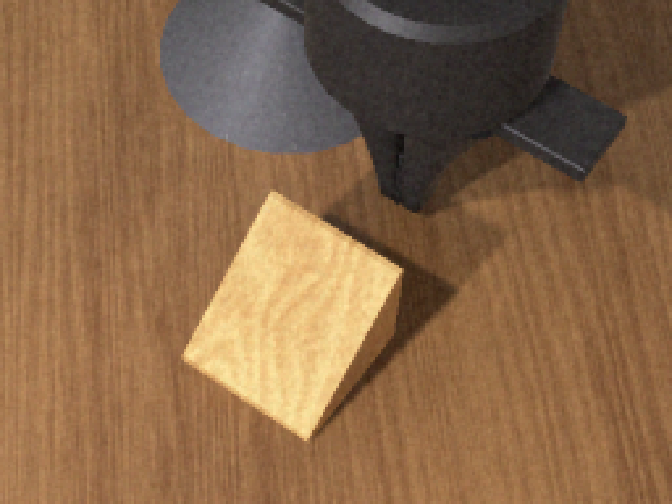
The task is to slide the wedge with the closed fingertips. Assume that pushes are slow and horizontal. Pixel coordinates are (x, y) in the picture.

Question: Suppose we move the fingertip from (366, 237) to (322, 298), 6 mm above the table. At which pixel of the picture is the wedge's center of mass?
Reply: (302, 310)

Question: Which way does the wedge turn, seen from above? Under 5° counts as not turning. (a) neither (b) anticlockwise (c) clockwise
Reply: a
